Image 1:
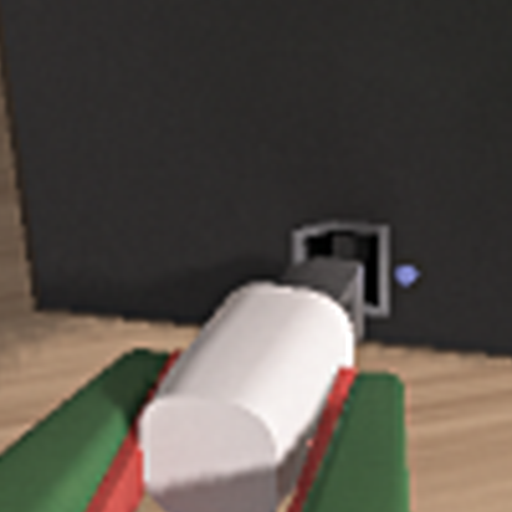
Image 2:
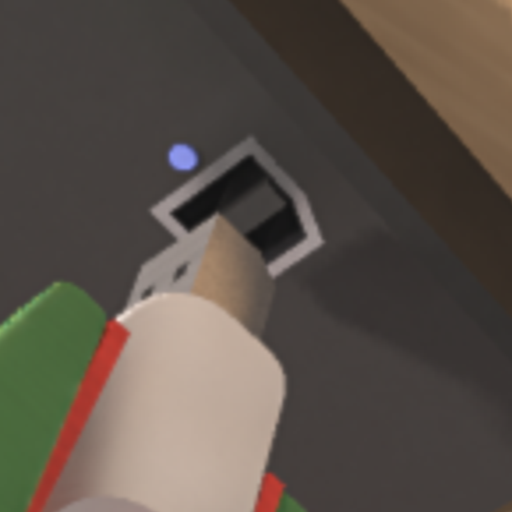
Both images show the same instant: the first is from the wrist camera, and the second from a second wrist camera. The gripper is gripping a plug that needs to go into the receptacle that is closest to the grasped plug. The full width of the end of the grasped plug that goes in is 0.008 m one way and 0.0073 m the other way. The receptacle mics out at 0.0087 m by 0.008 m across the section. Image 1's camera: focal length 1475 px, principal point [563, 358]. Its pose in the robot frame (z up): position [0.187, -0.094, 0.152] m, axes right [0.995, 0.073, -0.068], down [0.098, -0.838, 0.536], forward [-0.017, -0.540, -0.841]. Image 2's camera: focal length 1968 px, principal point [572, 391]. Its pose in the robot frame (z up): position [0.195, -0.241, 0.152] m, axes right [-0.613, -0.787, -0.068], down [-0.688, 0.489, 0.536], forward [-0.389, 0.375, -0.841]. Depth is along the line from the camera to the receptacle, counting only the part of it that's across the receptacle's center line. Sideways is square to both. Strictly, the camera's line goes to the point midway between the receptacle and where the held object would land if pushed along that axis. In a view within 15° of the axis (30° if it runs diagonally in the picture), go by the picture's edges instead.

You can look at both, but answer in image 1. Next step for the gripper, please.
Swing the plug's tail end 7 degrees right, pivoting on its tip. Move the plug 1 mm farther from the camera. Then push it straight in.
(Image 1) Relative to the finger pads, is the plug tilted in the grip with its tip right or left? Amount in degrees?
6 degrees right
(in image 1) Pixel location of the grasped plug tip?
[328, 293]
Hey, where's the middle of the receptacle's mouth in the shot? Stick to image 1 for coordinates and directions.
[341, 267]
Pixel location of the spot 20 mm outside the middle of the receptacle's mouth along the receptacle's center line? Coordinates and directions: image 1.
[300, 371]
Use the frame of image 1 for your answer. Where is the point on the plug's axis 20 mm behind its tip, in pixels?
[260, 390]
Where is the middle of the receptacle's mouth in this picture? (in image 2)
[244, 220]
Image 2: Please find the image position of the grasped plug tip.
[215, 270]
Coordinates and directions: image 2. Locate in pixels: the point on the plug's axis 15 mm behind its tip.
[172, 398]
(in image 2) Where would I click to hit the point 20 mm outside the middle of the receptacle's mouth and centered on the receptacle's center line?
[184, 355]
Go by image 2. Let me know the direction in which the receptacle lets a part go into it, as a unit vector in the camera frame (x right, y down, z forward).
[0.07, -0.54, 0.84]
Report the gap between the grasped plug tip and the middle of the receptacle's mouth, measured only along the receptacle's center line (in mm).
7
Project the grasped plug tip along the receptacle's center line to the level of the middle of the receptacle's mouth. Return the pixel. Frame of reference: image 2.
[235, 226]
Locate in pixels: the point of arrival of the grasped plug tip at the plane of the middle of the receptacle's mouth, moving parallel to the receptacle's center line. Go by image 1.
[342, 259]
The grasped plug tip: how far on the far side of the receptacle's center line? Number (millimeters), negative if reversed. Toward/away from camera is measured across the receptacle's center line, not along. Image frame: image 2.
+1
